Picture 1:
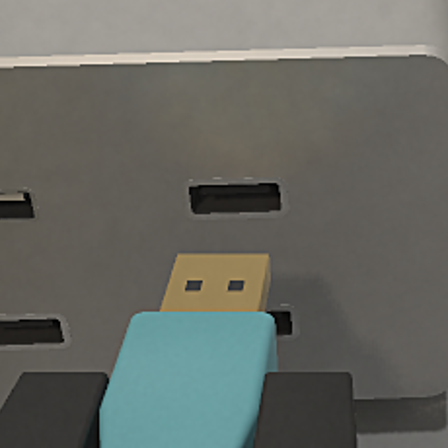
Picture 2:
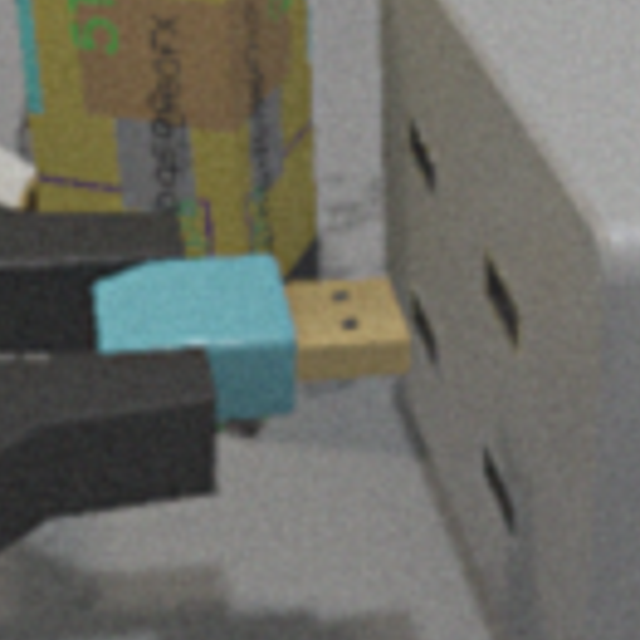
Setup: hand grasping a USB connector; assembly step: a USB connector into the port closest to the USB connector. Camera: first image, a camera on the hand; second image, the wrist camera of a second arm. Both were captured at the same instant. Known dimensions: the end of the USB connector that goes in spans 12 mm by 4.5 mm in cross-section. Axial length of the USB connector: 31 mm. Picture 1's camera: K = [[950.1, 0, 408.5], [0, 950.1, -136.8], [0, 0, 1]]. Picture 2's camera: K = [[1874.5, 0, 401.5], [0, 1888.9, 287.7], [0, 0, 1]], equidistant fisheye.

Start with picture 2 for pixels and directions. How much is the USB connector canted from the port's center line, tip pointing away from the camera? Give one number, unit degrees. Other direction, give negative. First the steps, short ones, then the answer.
If it were straight, the USB connector would be seen about 79° from end-on
It's seen about 79° from end-on
Its tail end leans 79 - 79 = 0°
Answer: 0
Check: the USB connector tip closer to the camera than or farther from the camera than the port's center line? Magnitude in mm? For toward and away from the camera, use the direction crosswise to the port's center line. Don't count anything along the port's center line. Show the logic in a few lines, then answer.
Picture 2: tip at [398, 324], port at [502, 301]
Picture 1: tip at [224, 266], port at [235, 198]
Let g be the gap along the axis, d the offset away from picture 2's camera, and s the offset downward in picture 2
s ≈ 0.9 mm
In picture 2 it looks 11.0 mm out along the axis: 0.97 g + 0.24 d = 11.0
In picture 1 it looks 0.3 mm across the axis (right is positive): -0.69 d + 0.72 s = 0.3
Solving: g = 11.2 mm, d = 0.5 mm
Answer: farther, 0.5 mm
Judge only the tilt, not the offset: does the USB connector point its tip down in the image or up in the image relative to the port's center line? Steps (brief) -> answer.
Tip at [398, 324]
30 mm back along its center line: [109, 345]
If it were straight, that would be at [111, 365]
The difference has a component of 20.1 px up in the image
At about 9.92 px/mm, that's 20.1 / 9.92 = 2.0 mm
Its tail end leans asin(2.0 / 30) = 4° that way, so its tip points down in the image
Answer: down
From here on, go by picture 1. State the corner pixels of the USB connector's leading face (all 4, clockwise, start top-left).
[177, 252], [269, 252], [271, 279], [180, 279]
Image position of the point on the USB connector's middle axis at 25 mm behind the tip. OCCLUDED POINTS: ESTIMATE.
[181, 440]
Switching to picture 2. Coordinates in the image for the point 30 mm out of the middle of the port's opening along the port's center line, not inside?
[218, 341]
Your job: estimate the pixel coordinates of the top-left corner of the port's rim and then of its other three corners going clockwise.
[485, 250], [519, 311], [518, 355], [485, 292]
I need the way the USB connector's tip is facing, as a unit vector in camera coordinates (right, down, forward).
[0.98, -0.07, 0.20]
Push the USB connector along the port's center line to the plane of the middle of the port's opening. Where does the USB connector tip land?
[502, 310]
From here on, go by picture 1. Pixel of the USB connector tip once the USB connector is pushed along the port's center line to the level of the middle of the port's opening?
[236, 204]
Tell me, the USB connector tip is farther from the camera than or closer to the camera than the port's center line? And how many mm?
farther, 1.0 mm
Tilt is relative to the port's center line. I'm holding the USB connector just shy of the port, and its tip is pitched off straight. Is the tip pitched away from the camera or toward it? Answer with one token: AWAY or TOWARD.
AWAY
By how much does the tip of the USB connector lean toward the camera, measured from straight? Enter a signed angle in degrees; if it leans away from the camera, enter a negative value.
-3°
